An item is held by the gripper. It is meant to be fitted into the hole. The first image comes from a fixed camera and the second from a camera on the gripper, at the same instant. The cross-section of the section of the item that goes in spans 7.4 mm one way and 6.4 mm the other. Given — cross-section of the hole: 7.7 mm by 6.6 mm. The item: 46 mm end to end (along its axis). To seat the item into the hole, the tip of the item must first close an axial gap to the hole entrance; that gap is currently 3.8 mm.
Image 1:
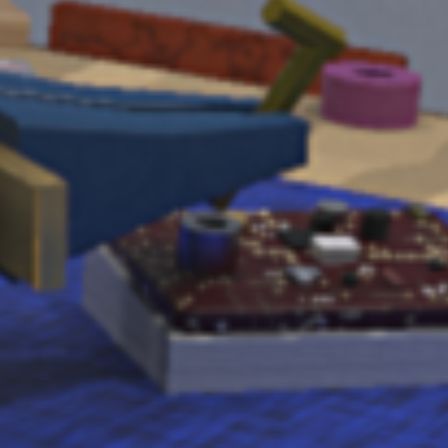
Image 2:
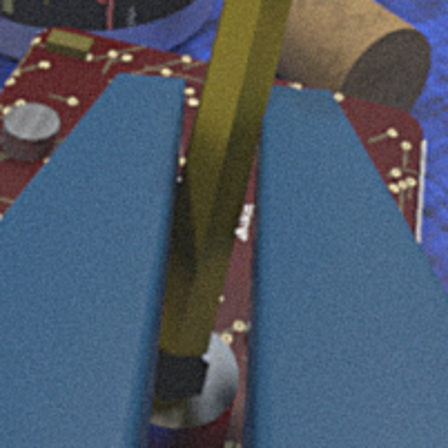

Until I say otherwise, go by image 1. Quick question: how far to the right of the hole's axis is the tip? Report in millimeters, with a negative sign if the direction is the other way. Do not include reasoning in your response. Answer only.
-1

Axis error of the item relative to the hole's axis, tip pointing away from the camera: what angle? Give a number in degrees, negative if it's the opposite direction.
-10

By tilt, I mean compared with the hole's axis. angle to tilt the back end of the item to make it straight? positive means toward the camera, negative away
+10°

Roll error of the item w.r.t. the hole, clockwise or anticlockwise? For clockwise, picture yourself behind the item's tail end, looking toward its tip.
Anticlockwise

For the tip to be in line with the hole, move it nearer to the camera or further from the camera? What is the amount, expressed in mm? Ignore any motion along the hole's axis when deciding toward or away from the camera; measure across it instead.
0 mm

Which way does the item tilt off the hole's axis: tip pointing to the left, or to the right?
Left

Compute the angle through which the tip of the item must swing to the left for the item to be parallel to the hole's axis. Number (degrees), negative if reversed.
-27
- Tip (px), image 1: [211, 204]
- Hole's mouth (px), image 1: [211, 222]
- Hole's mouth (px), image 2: [174, 370]
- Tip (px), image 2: [173, 343]
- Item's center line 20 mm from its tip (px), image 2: [223, 140]
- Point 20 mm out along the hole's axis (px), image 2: [204, 213]
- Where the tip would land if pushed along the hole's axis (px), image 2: [168, 372]
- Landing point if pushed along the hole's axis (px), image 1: [209, 221]
